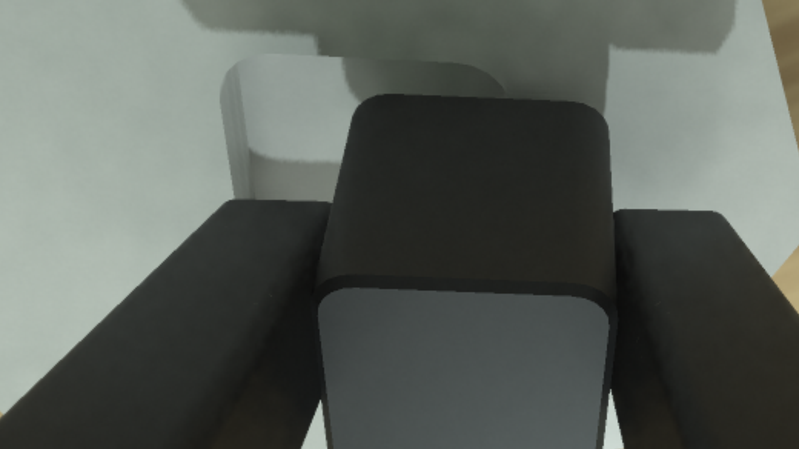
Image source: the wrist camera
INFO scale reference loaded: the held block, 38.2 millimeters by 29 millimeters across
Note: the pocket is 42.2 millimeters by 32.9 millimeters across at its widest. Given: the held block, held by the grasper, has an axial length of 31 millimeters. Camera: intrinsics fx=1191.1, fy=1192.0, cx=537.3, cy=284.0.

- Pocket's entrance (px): (370, 206)
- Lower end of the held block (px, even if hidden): (480, 226)
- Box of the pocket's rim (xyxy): [212, 50, 513, 332]
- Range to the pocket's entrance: 14.7 cm
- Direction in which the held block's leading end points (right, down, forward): [0.02, -0.68, 0.74]
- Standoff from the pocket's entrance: 2.5 mm
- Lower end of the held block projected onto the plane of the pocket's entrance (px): (480, 213)

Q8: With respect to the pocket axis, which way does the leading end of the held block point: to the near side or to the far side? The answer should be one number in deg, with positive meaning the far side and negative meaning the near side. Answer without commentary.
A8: 1

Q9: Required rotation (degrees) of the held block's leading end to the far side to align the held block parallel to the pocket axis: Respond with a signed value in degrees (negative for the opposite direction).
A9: -1

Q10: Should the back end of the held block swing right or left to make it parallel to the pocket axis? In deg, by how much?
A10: Right, 1 degree

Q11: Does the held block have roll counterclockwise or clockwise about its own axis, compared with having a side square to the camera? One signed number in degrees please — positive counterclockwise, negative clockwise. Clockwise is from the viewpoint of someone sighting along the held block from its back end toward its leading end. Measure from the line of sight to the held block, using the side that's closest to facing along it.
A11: 3

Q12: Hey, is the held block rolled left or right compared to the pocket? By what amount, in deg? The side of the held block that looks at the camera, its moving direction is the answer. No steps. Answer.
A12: Left, 1 degree
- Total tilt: 1 degree
